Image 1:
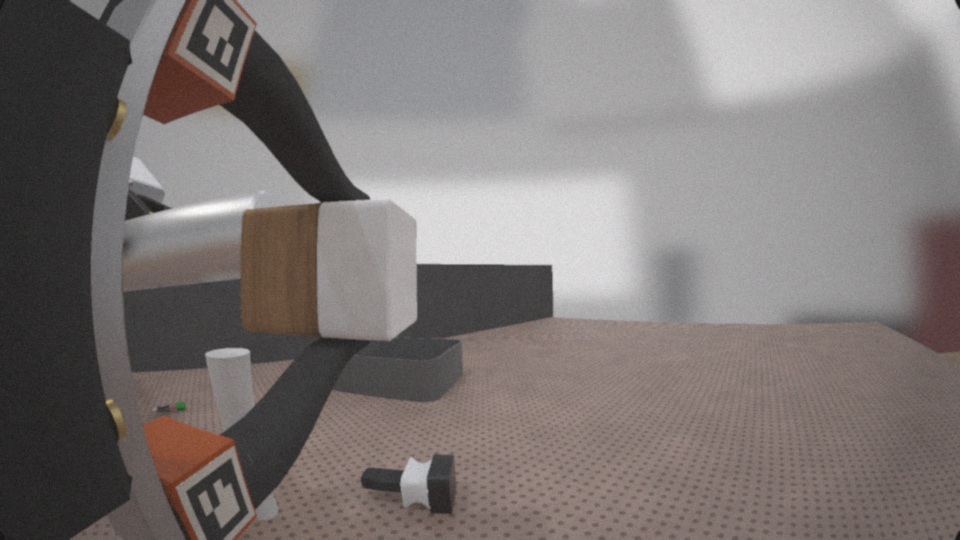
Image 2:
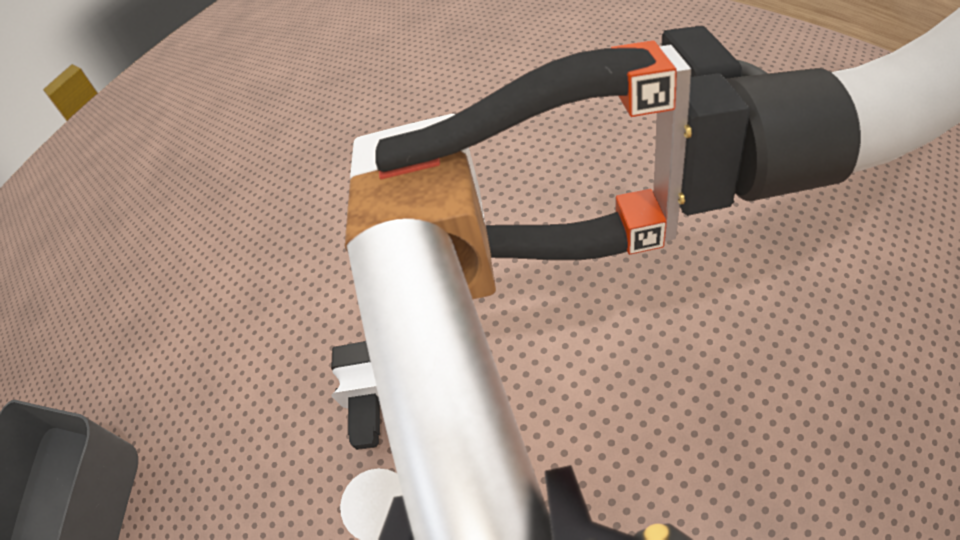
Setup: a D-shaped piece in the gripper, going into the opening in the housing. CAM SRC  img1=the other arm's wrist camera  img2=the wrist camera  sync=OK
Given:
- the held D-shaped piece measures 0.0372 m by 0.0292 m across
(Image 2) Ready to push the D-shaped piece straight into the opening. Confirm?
Not yet. Tilt the D-shaped piece's back end 10.9° left and 2.4° towards the camera, pivoting on its tip. Move the D-shaped piece 9.5 mm right and 14.1 mm away from the camera. Then push it straight in.
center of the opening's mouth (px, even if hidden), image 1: [272, 270]
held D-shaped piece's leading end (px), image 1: [269, 232]
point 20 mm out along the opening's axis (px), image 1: [238, 270]
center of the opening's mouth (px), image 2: [424, 270]
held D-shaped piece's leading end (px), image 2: [395, 258]
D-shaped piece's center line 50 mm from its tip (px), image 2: [434, 399]
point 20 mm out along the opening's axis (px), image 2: [427, 317]
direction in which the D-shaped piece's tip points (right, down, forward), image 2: [-0.28, -0.77, 0.57]
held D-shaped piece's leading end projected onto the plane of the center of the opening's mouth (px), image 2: [395, 243]
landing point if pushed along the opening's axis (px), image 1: [280, 232]
